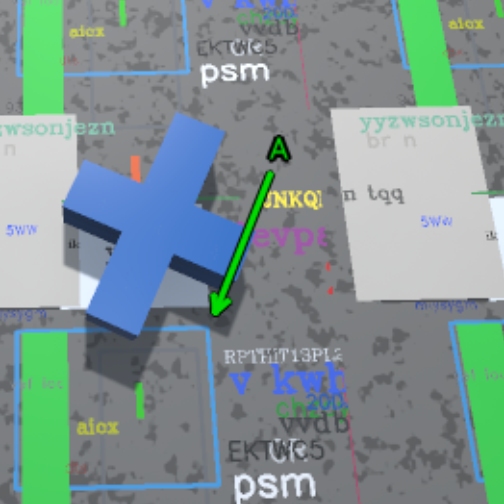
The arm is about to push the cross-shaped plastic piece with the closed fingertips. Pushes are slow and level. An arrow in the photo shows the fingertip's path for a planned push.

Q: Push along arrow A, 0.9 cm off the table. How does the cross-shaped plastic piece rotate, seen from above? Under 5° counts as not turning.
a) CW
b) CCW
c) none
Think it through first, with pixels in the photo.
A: The push goes from (270, 174) to (215, 312).
In the photo, it goes mostly down.
The center of mass is at (154, 226).
The push's line passes right of the center of mass.
Pushing down, right of the center of mass, turns it clockwise.
Answer: a
